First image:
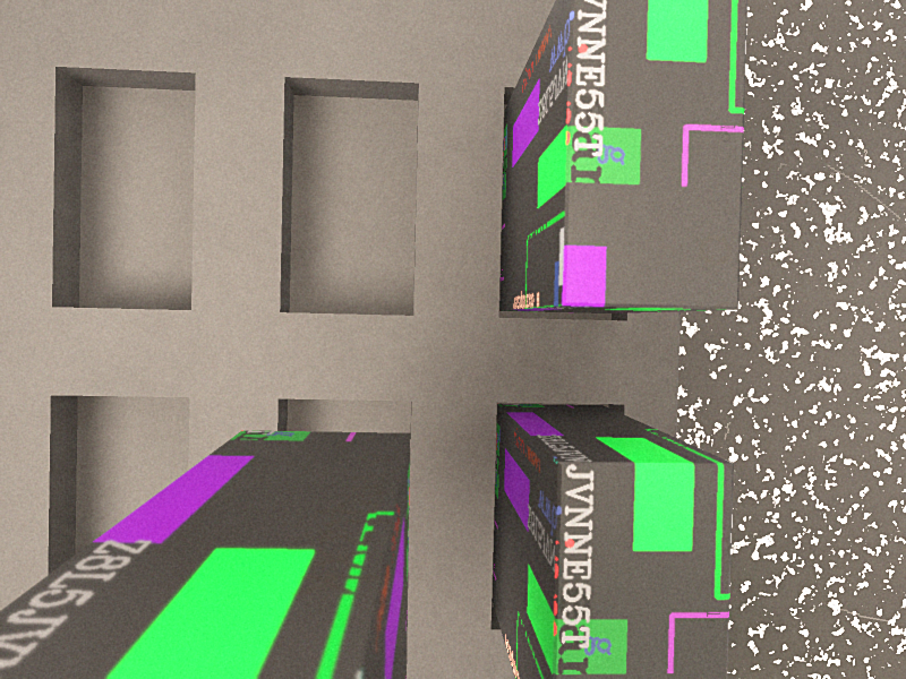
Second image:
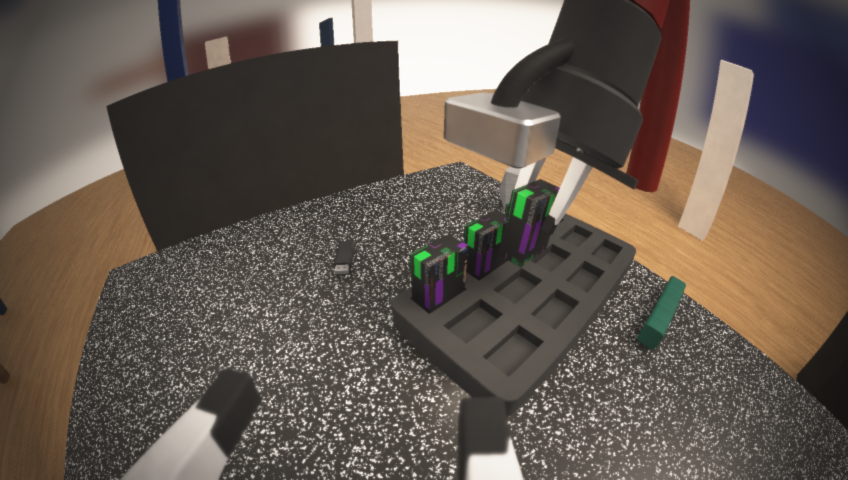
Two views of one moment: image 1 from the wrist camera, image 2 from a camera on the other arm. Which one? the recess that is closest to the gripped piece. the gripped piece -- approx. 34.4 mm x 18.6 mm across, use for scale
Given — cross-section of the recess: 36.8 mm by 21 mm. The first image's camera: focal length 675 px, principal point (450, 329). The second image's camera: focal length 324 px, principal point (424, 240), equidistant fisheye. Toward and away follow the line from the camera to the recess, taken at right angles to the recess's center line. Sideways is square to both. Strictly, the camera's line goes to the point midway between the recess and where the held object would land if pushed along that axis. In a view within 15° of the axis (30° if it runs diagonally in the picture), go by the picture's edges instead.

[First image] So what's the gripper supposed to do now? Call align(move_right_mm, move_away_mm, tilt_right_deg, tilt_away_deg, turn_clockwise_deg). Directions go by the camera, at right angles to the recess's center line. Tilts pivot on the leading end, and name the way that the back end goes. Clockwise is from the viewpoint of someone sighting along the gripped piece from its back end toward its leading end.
align(-0.5, 1.9, 2, -4, 0)
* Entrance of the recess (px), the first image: (342, 515)
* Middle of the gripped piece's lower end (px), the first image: (325, 581)
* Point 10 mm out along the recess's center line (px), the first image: (336, 535)
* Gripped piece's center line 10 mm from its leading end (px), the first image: (308, 626)
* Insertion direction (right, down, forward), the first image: [-0.06, -0.02, 1.00]
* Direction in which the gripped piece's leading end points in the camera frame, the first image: [-0.01, -0.07, 1.00]
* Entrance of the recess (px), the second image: (518, 284)
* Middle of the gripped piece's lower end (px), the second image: (523, 251)
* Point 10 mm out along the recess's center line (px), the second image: (520, 274)
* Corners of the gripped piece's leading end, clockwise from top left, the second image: (498, 254), (525, 237), (546, 249), (520, 268)
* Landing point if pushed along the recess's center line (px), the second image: (516, 285)
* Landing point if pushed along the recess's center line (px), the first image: (349, 505)
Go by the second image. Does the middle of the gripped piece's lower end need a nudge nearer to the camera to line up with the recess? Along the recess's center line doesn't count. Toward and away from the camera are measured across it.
No
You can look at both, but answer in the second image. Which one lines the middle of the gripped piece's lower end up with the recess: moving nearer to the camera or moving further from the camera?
Further
